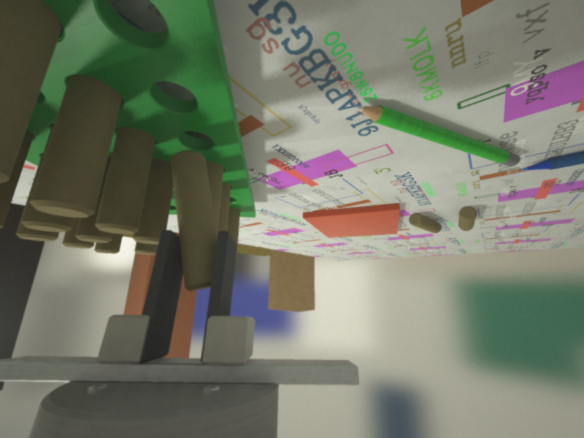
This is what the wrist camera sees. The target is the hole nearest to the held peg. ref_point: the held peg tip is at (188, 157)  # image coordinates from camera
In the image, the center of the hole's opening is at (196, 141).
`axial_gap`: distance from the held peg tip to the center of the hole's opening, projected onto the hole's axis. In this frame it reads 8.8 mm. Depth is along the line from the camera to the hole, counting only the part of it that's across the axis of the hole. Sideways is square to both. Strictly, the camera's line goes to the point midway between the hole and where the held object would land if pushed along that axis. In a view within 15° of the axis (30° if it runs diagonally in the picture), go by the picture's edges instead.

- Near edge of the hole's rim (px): (198, 132)
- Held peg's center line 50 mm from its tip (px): (200, 253)
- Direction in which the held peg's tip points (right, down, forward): [-0.23, -0.94, 0.26]
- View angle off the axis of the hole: 60 degrees
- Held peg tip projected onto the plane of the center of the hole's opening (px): (190, 142)
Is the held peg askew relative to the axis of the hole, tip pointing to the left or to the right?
Left
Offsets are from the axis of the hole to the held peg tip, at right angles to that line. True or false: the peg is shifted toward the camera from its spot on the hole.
False
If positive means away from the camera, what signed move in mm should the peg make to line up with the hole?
-2 mm
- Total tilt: 14 degrees
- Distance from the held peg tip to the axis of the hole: 3 mm
